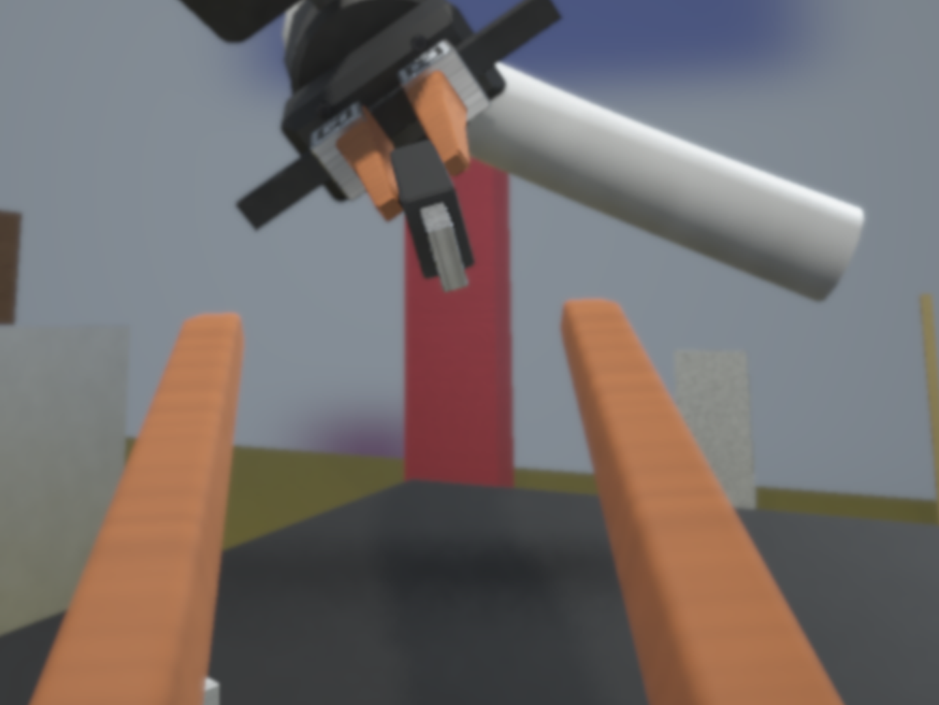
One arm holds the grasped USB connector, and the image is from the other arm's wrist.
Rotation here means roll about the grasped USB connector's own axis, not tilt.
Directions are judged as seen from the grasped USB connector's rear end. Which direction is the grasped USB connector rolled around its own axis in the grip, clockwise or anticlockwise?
anticlockwise

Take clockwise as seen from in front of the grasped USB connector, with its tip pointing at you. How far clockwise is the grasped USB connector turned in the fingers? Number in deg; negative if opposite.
19

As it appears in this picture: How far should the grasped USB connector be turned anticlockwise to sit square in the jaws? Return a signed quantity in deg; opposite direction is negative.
19

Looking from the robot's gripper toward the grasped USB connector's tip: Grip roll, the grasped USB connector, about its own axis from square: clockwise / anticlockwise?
anticlockwise

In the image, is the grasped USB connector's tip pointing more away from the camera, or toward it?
toward
